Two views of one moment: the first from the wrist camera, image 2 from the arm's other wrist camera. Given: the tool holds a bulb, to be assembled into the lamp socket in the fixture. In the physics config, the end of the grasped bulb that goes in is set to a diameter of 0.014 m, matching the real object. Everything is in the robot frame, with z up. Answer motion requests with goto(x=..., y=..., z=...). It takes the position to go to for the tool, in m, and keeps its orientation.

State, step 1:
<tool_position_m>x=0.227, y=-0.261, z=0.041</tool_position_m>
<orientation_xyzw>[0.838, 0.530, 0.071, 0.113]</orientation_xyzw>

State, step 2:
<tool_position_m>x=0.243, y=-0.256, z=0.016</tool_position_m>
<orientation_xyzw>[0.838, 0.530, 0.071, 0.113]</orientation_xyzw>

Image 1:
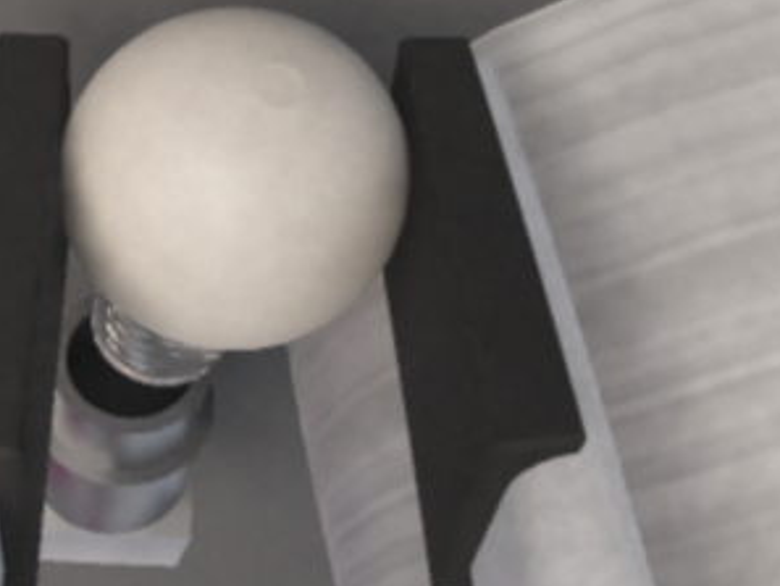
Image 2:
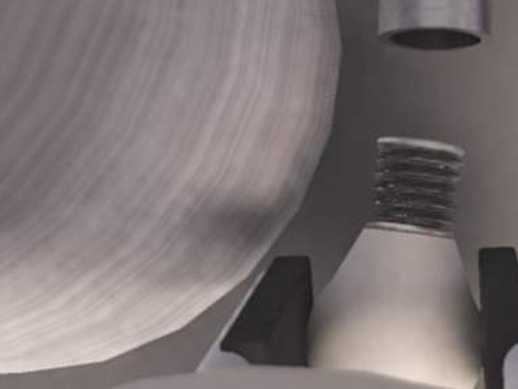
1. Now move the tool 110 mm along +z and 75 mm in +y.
goto(x=0.243, y=-0.181, z=0.126)
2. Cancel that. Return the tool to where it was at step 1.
goto(x=0.227, y=-0.261, z=0.041)
